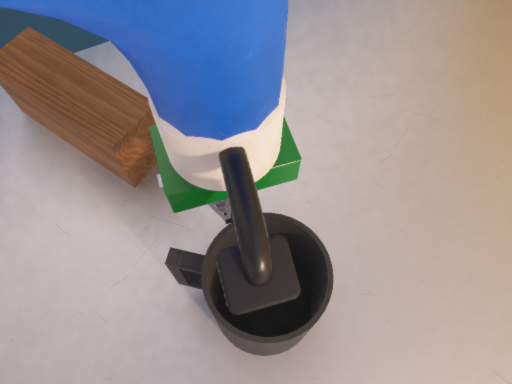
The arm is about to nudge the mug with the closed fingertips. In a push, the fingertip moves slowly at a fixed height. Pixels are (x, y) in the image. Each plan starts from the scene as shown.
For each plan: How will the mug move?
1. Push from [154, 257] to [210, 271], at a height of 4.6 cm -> It slides along with almost no turn.
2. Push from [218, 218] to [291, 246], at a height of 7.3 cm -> It slides, and turns clockwise by about 40° (seen from above).
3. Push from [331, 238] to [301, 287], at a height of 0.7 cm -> It slides, and turns clockwise by about 25° (seen from above).
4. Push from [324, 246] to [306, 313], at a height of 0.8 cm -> It slides, and turns clockwise by about 45° (seen from above).
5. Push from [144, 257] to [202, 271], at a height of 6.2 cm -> It slides along with almost no turn.
